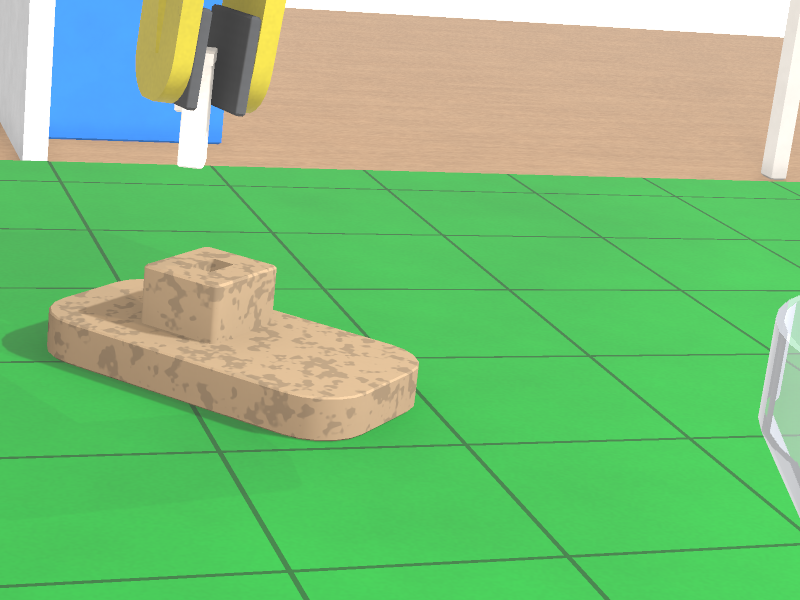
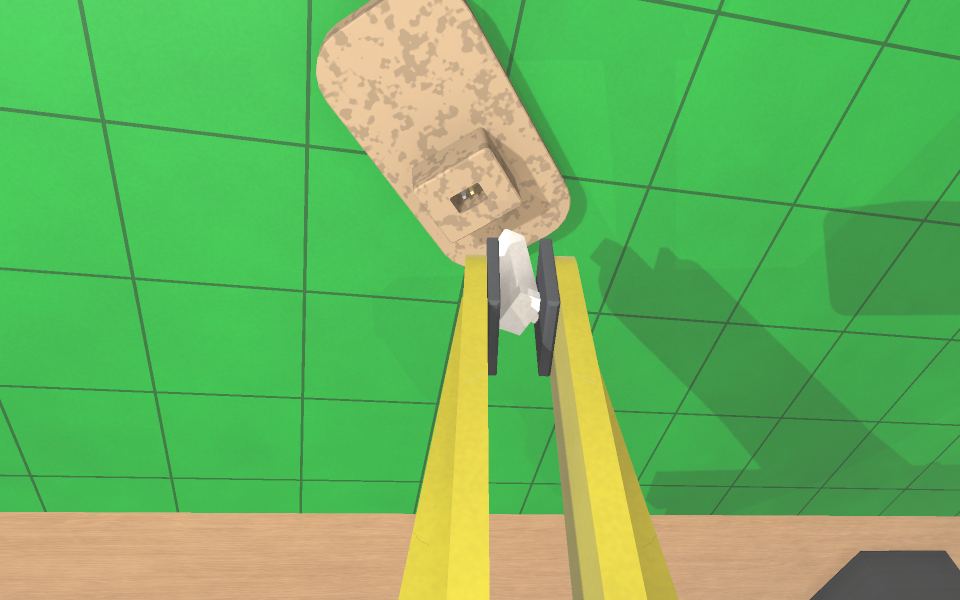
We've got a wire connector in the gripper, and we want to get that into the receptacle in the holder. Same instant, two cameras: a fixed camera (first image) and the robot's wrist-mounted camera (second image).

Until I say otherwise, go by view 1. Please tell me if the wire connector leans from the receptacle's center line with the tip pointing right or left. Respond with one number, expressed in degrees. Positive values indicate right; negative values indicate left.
-1
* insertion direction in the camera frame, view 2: [-0.11, -0.63, 0.77]
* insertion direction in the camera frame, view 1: [-0.11, 0.95, 0.29]

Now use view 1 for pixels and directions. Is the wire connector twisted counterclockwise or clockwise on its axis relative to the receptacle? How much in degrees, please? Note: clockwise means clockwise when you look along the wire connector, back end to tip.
32 deg counterclockwise

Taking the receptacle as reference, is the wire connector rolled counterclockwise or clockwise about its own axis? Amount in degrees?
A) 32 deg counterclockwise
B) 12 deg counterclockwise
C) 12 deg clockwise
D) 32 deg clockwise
A
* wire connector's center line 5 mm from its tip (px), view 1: (193, 136)
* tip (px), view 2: (506, 245)

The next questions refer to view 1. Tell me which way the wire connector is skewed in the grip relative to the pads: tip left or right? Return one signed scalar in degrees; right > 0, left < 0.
5

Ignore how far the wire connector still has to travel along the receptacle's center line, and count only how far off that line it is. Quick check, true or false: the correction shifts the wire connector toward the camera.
False
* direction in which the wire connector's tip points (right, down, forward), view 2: [-0.09, -0.65, 0.76]
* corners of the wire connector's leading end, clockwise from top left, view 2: (505, 227), (525, 235), (506, 262), (487, 254)
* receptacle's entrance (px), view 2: (468, 198)
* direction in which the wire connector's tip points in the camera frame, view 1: [-0.12, 0.96, 0.26]
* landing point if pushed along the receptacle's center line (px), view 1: (183, 266)

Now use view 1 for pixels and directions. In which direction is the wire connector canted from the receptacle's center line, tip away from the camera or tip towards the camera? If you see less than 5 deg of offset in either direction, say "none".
none
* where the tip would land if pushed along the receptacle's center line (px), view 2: (493, 197)

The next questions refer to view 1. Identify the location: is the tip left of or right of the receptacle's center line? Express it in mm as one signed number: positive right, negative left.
-4.9

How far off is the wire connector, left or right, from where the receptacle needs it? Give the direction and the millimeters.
4.9 mm left
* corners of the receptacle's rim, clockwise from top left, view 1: (188, 265), (213, 258), (234, 264), (210, 272)

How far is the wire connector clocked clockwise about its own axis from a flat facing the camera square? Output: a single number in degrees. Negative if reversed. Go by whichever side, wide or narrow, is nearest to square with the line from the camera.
4
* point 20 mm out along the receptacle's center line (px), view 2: (479, 250)
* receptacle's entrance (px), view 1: (211, 265)
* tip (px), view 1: (191, 164)

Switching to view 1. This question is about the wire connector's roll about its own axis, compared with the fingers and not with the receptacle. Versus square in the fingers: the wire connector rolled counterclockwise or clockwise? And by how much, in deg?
28 deg clockwise
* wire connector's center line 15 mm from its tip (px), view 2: (516, 295)

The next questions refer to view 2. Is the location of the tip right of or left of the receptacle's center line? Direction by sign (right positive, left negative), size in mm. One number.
5.3
